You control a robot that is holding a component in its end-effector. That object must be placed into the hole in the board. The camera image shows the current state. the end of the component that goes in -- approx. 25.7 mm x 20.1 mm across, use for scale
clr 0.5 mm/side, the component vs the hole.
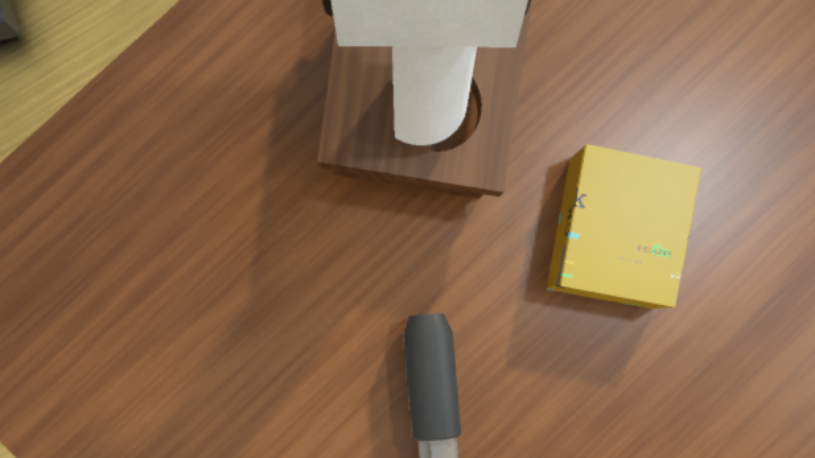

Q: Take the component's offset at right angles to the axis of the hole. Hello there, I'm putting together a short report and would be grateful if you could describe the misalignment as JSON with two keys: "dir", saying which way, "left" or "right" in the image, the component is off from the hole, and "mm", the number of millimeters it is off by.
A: {"dir": "left", "mm": 4.3}
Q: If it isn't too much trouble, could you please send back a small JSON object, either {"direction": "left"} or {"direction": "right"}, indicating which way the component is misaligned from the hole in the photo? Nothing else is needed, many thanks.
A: {"direction": "left"}
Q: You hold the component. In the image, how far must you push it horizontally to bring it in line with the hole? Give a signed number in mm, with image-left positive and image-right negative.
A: -4.3 mm
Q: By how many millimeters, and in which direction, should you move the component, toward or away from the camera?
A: 2.5 mm away from the camera
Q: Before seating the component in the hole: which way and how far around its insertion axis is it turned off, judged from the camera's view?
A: counterclockwise 7°
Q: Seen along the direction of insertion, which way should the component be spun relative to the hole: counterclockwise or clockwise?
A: It should be spun clockwise.
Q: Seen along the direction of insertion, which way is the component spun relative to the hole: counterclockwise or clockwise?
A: It's spun counterclockwise.
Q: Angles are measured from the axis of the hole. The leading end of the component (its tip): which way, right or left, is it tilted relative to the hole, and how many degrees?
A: Right, 8°
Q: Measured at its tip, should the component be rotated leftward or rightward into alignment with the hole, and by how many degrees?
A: Leftward, 8°
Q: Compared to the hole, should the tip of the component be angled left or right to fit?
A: Left.
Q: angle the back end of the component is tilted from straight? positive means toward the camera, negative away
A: -10°
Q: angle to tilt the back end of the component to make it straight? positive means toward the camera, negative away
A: +10°
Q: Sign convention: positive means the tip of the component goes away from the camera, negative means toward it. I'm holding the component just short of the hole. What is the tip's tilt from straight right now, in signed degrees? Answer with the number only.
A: -10
